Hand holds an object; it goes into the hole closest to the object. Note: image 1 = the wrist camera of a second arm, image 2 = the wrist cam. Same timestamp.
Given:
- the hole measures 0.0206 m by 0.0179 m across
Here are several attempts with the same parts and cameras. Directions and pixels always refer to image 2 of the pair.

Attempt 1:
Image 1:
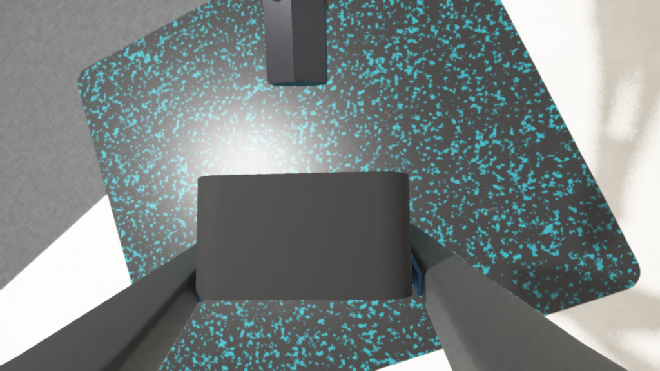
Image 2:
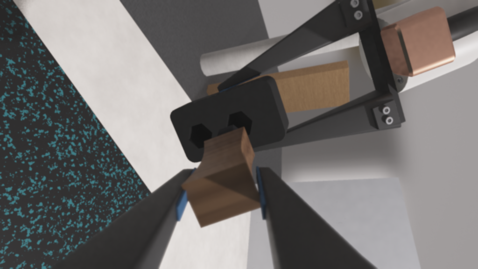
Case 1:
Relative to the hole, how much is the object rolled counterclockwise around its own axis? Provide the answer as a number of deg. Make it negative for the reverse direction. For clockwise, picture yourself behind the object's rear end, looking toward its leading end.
0.9

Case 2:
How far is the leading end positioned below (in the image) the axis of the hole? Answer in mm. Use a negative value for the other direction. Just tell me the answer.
0

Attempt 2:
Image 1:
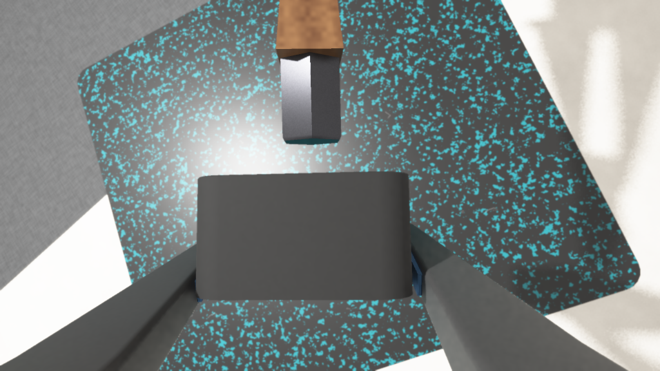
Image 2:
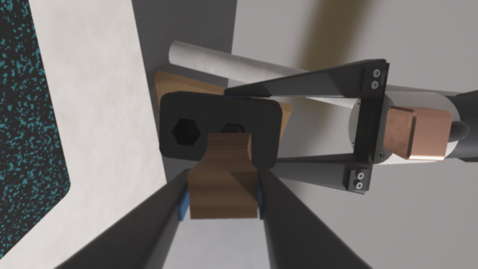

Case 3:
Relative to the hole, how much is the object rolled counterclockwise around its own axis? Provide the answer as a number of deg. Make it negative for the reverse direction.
6.4

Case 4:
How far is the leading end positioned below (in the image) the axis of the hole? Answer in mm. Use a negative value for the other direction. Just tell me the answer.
-2

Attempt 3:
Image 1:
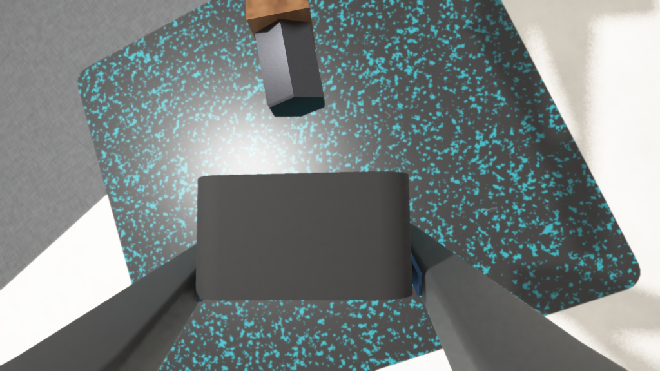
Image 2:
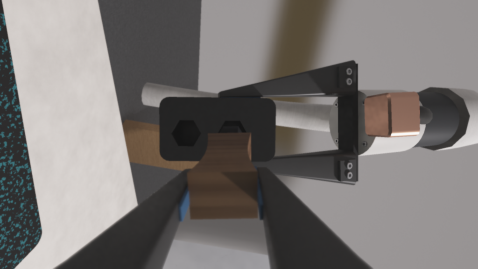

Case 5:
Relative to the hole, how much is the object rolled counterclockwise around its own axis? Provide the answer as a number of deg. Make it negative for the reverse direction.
2.1

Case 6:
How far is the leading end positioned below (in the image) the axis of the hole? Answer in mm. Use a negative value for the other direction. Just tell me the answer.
2

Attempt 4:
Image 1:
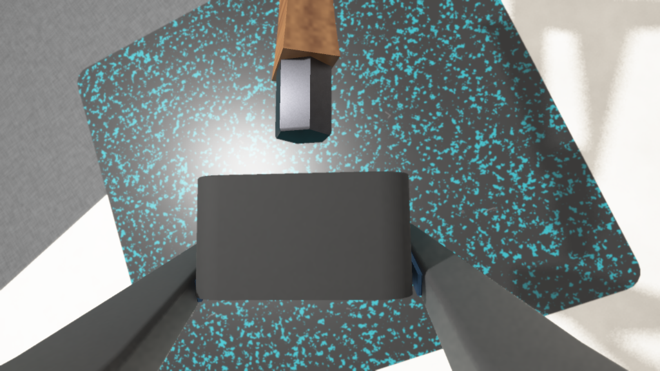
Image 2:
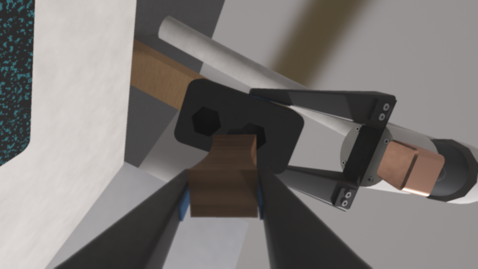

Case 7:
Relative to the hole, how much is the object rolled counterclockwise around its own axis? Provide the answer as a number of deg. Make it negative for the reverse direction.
20.5

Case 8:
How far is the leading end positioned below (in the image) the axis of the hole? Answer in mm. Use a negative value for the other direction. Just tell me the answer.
-2

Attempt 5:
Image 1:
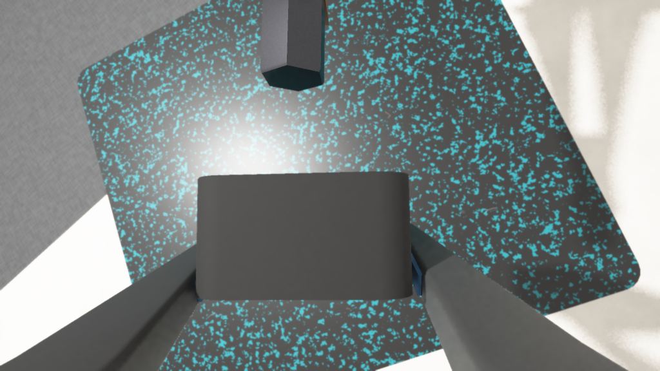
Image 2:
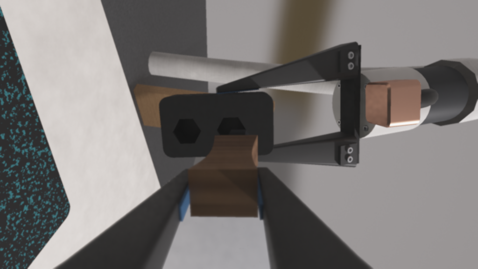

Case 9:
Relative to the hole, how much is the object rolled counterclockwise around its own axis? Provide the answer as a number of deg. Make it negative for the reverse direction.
-0.8

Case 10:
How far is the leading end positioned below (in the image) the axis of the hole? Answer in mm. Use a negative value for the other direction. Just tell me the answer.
2

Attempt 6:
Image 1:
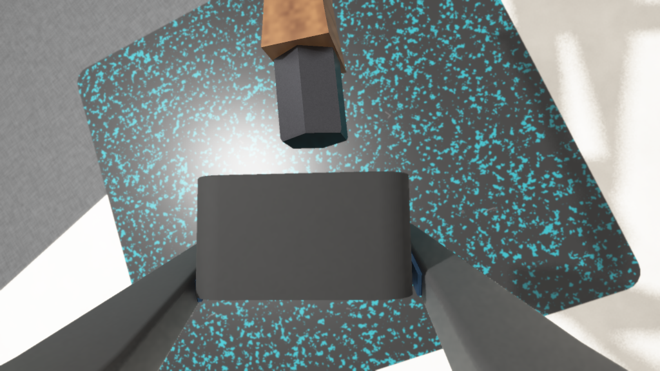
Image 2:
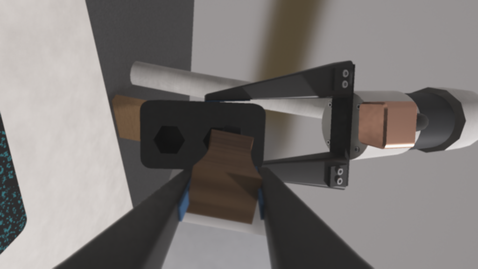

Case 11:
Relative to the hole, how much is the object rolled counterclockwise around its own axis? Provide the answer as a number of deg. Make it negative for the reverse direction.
-9.0

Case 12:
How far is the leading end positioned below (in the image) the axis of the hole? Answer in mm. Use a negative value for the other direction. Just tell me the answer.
-4
